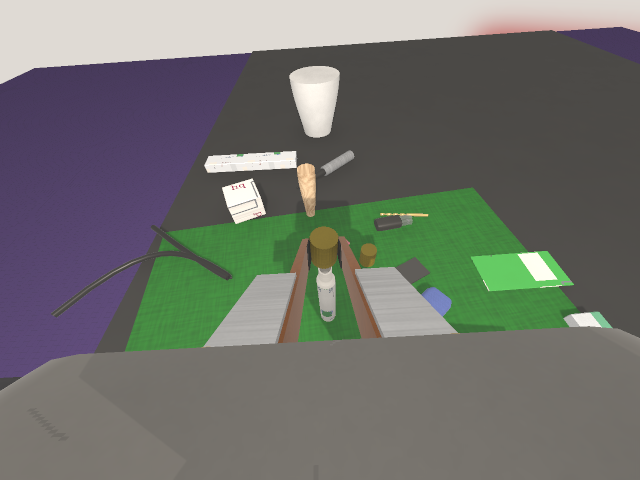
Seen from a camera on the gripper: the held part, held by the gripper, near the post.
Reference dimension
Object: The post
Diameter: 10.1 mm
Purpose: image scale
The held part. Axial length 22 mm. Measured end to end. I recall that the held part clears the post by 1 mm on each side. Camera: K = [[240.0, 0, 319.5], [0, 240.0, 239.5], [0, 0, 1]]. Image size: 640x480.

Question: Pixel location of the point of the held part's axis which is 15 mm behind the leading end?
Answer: (323, 244)

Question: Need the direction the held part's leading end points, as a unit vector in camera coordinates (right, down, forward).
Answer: [0.01, 0.60, 0.80]

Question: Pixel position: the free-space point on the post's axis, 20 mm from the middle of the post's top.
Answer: (324, 252)

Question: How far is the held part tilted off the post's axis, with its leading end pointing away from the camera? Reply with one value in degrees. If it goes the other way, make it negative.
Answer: 1

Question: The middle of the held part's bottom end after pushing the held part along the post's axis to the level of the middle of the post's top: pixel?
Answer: (324, 268)

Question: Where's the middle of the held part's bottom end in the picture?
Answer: (323, 257)

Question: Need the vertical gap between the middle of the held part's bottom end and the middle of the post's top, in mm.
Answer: 13.8

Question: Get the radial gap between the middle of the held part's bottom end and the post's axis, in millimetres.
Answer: 0.4

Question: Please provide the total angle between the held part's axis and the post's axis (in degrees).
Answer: 3
